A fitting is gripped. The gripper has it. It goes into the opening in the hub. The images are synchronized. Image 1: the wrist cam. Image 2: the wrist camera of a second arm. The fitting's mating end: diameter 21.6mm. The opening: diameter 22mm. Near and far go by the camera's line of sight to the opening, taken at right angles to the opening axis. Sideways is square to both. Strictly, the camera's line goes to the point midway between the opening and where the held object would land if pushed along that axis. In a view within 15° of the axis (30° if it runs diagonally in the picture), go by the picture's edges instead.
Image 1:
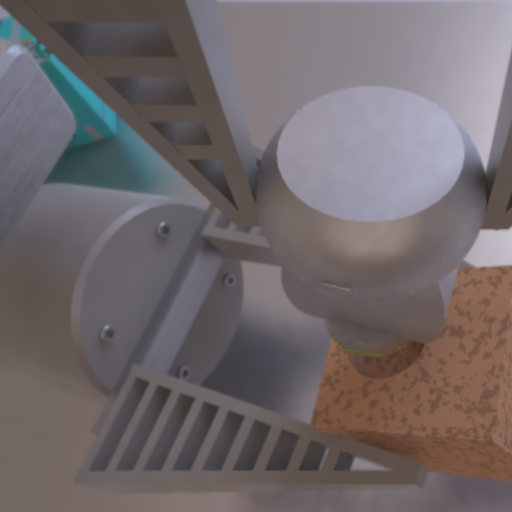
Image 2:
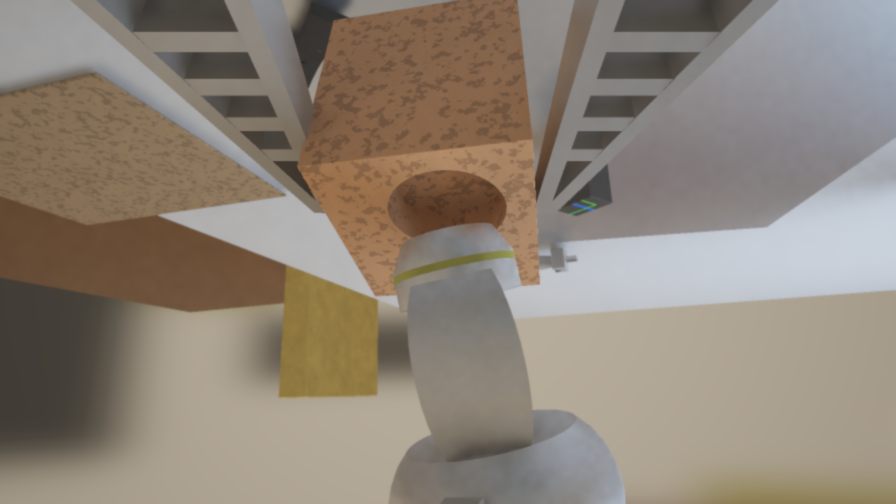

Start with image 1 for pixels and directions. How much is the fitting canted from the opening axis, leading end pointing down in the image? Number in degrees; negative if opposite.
22
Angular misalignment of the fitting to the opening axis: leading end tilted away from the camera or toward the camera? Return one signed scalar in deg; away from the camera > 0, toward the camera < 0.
19
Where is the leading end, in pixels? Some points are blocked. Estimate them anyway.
(373, 323)
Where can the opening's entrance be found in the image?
(386, 333)
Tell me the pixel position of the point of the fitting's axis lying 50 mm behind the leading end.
(371, 169)
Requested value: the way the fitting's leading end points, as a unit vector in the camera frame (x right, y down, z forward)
[0.00, 0.55, 0.83]
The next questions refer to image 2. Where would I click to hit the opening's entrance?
(447, 211)
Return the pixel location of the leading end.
(446, 236)
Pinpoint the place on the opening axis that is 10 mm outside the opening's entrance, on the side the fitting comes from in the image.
(446, 256)
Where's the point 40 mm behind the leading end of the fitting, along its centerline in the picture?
(498, 467)
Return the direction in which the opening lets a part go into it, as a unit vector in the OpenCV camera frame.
[0.02, -0.83, 0.56]
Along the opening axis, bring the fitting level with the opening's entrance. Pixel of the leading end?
(447, 210)
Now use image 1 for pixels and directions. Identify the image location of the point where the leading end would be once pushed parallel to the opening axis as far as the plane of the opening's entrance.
(386, 333)
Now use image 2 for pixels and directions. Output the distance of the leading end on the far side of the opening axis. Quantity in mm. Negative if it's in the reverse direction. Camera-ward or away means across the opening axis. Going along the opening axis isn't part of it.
-0.1
